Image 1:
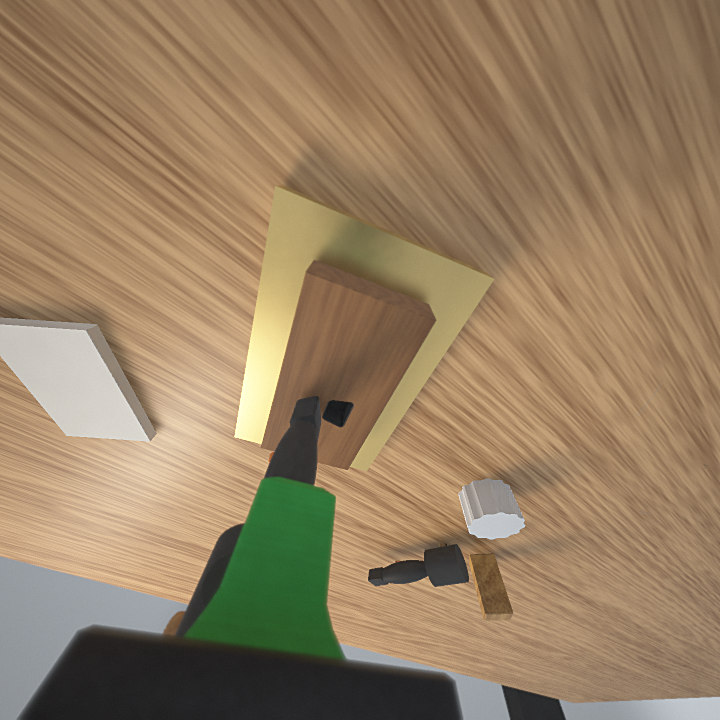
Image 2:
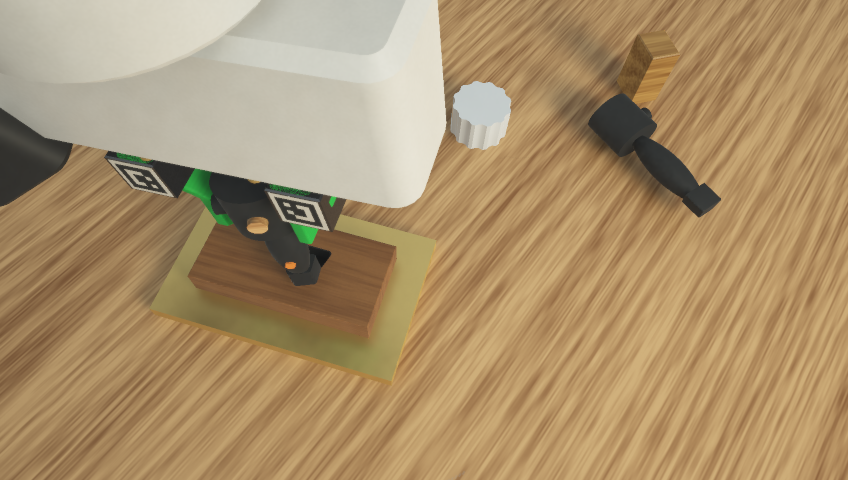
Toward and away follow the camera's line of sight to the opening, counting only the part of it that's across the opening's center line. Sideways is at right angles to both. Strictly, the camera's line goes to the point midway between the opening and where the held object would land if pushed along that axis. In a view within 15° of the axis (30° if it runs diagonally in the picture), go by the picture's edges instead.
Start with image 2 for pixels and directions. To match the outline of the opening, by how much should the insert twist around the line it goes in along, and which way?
Clockwise, 21°.
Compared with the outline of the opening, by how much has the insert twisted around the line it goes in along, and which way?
Anticlockwise, 21°.
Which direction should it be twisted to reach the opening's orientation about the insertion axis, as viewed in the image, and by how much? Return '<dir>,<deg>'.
clockwise,21
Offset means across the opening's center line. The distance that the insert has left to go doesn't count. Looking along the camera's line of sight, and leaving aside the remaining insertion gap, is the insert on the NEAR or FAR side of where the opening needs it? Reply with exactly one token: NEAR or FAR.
NEAR
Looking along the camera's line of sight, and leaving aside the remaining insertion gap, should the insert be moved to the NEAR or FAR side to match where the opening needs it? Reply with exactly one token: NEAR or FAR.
FAR
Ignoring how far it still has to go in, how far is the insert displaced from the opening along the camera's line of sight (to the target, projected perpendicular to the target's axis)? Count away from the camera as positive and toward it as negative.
-8.9 mm
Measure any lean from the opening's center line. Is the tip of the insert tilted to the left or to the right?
The tip is tilted to the right.
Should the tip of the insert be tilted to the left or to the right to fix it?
The tip should be tilted to the left.
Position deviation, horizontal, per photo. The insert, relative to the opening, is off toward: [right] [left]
Left
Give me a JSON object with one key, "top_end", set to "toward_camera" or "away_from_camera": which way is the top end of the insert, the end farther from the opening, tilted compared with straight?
{"top_end": "away_from_camera"}
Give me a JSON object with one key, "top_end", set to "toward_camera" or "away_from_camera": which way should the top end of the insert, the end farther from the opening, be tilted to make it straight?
{"top_end": "toward_camera"}
